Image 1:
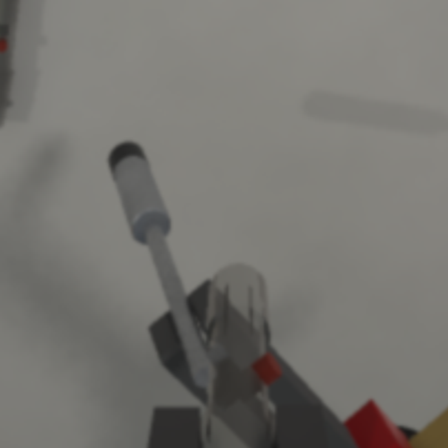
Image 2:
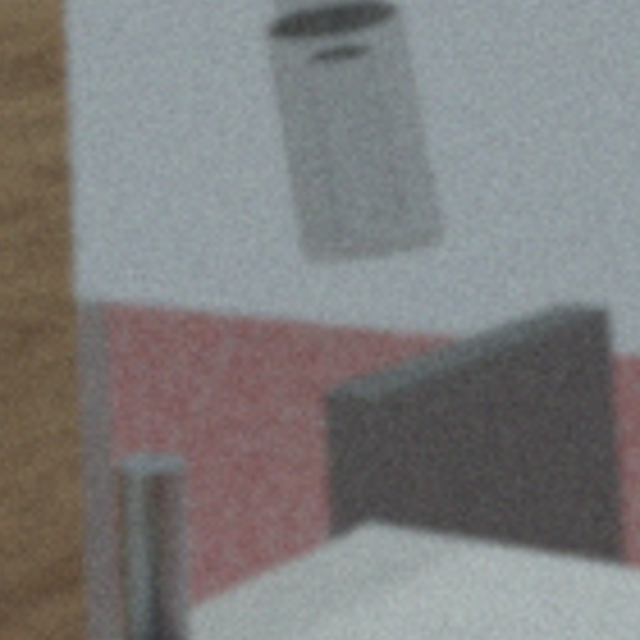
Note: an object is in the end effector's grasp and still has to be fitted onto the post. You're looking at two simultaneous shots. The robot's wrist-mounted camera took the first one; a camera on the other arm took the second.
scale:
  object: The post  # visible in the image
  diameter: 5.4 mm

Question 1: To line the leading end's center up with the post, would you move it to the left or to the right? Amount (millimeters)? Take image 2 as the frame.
left, 19.1 mm
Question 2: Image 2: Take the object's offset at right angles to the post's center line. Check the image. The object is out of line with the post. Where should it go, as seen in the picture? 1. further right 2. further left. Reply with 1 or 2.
2
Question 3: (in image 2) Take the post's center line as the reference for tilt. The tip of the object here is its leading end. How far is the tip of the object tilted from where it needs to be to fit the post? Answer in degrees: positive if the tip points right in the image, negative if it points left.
+7.4°
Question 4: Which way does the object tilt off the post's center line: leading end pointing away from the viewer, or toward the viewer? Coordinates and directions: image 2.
toward
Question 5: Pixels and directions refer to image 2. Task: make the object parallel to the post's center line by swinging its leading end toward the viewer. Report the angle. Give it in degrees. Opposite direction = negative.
-18.1
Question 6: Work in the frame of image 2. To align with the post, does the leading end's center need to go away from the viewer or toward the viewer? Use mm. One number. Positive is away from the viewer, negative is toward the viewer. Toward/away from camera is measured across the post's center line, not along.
-22.9
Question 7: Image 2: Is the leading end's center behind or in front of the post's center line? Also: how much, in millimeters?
behind, 22.9 mm
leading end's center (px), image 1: [238, 291]
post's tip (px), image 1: [205, 377]
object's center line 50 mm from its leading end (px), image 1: [238, 418]
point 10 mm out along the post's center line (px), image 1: [216, 406]
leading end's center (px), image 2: [374, 250]
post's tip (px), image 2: [151, 462]
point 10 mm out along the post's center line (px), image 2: [147, 331]
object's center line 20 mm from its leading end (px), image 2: [335, 32]
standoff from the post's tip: 11.5 mm
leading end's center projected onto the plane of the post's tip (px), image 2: [379, 381]
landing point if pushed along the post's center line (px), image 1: [224, 262]
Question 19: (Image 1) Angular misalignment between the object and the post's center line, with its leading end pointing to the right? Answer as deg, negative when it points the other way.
11.0
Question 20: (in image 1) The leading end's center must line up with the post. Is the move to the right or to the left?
left
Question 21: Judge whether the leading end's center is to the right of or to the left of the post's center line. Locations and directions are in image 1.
right
